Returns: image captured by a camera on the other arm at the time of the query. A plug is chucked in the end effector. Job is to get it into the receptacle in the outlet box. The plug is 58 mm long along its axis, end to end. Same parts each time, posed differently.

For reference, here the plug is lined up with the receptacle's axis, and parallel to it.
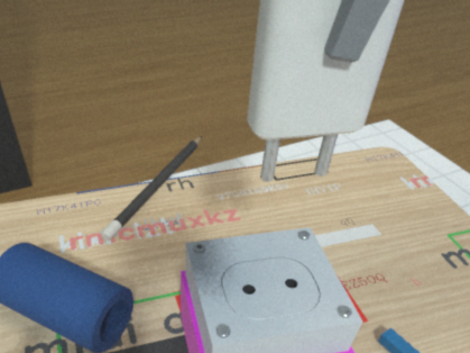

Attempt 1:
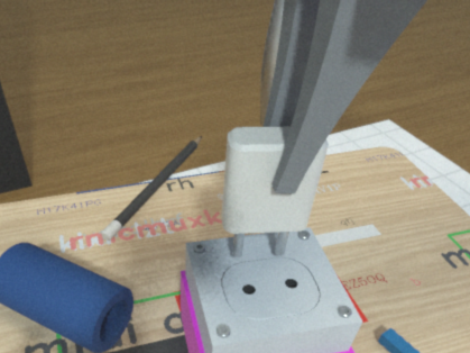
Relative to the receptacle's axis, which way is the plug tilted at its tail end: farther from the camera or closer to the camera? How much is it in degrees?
0.0°
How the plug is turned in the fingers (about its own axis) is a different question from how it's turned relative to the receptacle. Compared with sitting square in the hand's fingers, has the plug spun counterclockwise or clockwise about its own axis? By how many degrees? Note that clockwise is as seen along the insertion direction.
Clockwise, 7.1°
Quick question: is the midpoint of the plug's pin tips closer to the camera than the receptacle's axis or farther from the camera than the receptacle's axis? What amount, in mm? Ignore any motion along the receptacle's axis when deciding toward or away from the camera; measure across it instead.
Farther, 13.7 mm
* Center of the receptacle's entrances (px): (270, 286)
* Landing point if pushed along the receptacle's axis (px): (257, 260)

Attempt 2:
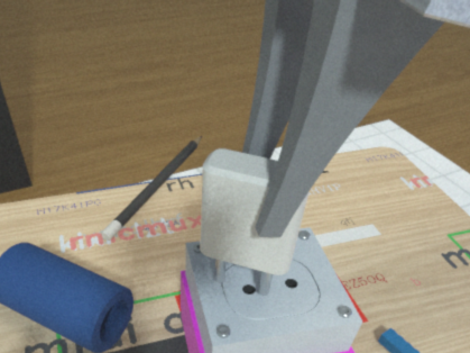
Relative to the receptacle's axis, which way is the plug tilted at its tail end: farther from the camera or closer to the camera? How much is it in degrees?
0.0°
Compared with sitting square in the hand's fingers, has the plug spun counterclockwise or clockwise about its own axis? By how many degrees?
Clockwise, 31.2°
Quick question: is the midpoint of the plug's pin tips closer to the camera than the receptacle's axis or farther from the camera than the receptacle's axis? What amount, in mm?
Closer, 6.1 mm
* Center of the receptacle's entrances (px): (270, 286)
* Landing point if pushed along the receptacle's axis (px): (240, 292)

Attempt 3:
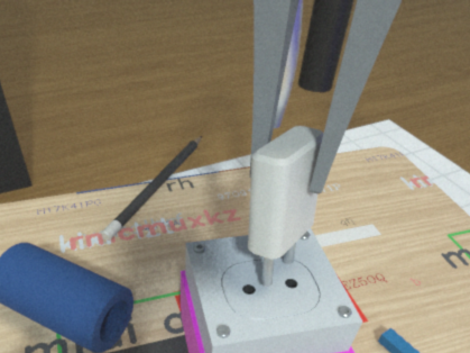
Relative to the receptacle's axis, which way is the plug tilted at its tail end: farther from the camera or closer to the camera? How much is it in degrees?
Farther, 8.3°
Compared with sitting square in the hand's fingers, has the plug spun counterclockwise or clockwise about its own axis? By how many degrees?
Clockwise, 18.8°
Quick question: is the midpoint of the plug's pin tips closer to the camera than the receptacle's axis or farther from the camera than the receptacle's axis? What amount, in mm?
Farther, 6.0 mm
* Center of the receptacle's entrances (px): (270, 286)
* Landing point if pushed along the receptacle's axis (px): (277, 277)

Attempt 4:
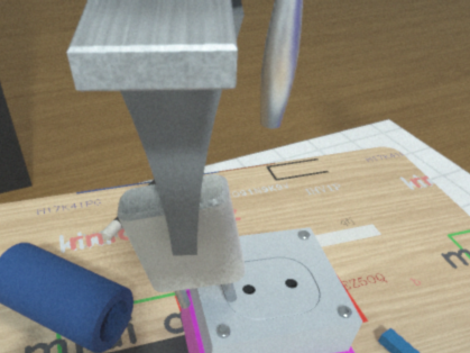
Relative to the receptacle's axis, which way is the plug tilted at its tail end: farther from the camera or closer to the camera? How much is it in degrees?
Closer, 6.1°
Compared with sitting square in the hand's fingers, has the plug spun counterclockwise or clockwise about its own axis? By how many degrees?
Counterclockwise, 0.4°
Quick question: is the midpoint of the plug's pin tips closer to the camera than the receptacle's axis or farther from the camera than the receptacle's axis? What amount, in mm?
Closer, 15.3 mm
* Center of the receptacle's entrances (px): (270, 286)
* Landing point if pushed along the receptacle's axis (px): (208, 305)

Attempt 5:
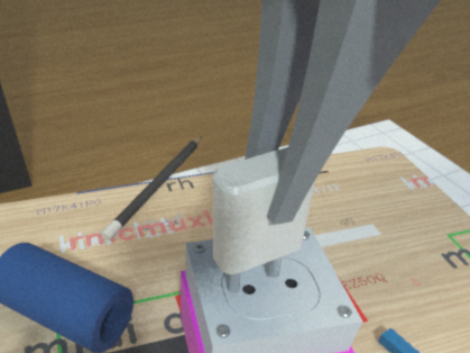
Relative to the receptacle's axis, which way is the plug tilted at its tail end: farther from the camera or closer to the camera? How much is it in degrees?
Closer, 2.1°
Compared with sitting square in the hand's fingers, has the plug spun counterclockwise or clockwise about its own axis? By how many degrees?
0.0°
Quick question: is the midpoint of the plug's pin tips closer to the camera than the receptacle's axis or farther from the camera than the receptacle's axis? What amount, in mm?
Closer, 3.2 mm
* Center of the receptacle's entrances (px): (270, 286)
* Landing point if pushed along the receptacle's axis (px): (253, 288)

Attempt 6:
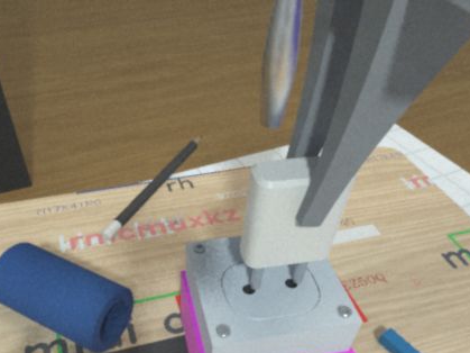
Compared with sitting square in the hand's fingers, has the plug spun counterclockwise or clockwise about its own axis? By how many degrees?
0.0°
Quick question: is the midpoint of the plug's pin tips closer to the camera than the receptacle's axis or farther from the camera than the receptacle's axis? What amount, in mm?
Farther, 1.3 mm
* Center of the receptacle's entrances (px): (270, 286)
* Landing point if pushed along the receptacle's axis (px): (275, 285)
